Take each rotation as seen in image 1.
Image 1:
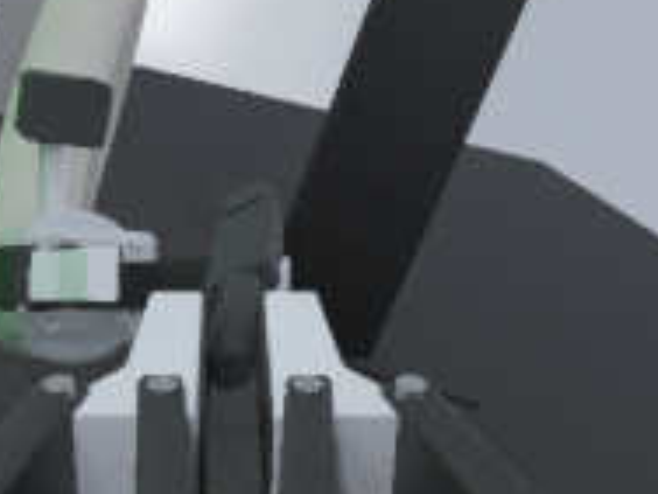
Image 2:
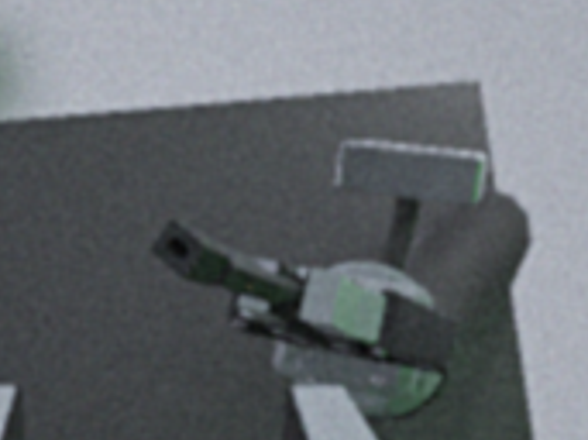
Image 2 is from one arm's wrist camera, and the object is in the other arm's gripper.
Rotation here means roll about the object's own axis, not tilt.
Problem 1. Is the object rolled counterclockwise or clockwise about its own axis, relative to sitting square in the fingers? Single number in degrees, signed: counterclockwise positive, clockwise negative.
28
